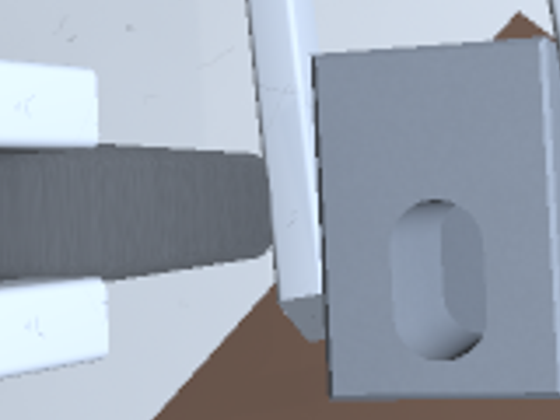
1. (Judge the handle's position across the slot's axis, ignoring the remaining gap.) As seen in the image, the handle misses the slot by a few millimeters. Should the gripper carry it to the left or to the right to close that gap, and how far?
To the right, 19.3 mm

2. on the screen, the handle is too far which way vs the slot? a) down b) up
b

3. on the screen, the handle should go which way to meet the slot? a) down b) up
a

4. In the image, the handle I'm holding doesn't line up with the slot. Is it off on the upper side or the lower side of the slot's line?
upper
